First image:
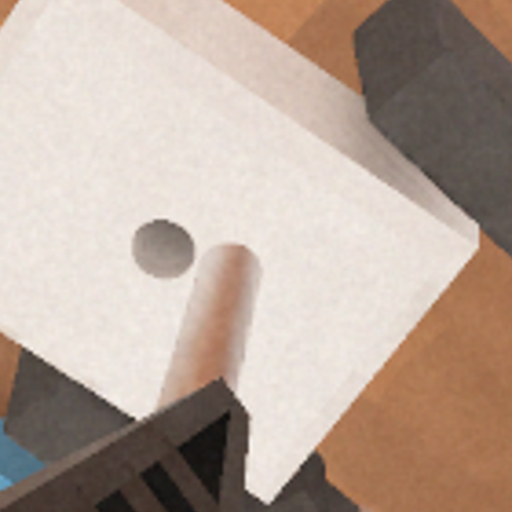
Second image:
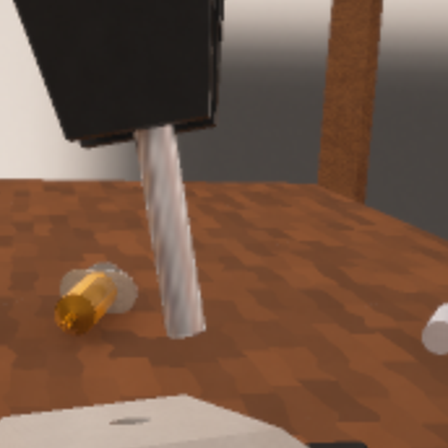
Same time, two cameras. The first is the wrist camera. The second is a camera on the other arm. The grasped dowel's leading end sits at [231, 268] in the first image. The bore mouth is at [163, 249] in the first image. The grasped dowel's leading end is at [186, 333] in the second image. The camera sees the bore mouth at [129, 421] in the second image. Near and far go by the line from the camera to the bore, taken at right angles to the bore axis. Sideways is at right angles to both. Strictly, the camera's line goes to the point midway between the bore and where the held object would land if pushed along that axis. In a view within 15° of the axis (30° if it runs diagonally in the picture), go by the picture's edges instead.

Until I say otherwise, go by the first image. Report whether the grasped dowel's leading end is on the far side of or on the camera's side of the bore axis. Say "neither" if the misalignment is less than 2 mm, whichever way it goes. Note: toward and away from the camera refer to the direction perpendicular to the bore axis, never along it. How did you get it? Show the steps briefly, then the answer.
The first image: tip at [231, 268], bore at [163, 249]
The second image: tip at [186, 333], bore at [129, 421]
Let g be the gap along the axis, d the offset away from the first image's camera, and s the offset to the right in the first image
s ≈ 5.3 mm
In the first image it looks -1.0 mm out along the axis: 0.46 g + 0.89 d - 0.04 s = -1.0
In the second image it looks 9.7 mm out along the axis: 0.99 g - 0.06 d - 0.14 s = 9.7
Solving: g = 10.2 mm, d = -6.1 mm
Final answer: Camera's side
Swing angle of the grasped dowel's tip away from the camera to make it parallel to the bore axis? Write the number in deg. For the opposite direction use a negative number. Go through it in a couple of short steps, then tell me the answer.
If it were straight, the grasped dowel would be seen about 27° from end-on
It's seen about 33° from end-on
Its back end leans 33 - 27 = 6° away from the camera, so its tip points towards the camera
Final answer: 6
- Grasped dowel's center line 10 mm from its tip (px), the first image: [210, 349]
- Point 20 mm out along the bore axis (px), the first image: [100, 374]
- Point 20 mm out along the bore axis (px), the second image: [113, 258]
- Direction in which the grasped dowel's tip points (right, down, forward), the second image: [0.17, 0.98, 0.13]
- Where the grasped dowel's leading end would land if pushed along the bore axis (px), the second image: [194, 418]
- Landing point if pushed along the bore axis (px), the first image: [252, 212]
